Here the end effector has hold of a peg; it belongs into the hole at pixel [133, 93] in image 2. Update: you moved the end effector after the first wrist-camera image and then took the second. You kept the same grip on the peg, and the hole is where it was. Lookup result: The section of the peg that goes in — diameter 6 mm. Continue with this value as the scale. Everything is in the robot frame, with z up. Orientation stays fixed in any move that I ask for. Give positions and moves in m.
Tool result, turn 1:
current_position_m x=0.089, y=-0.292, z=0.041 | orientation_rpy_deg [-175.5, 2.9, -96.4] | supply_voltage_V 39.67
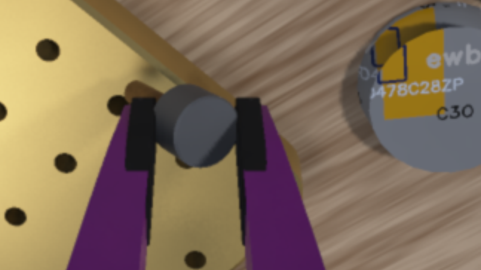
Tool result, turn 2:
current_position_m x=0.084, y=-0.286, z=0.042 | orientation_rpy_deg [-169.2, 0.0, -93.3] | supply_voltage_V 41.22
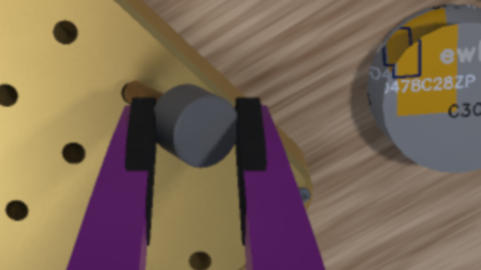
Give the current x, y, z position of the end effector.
x=0.084, y=-0.286, z=0.042
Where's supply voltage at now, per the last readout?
41.22 V
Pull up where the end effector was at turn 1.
x=0.089, y=-0.292, z=0.041
